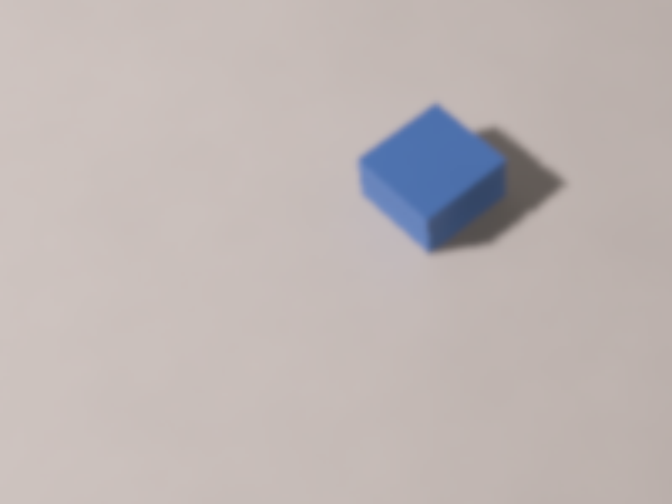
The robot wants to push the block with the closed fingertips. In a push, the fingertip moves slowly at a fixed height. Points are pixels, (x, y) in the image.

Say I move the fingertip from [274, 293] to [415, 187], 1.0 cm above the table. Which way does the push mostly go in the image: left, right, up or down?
right

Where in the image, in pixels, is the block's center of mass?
[432, 177]

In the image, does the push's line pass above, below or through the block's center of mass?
Through it

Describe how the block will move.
It slides along with almost no turn.
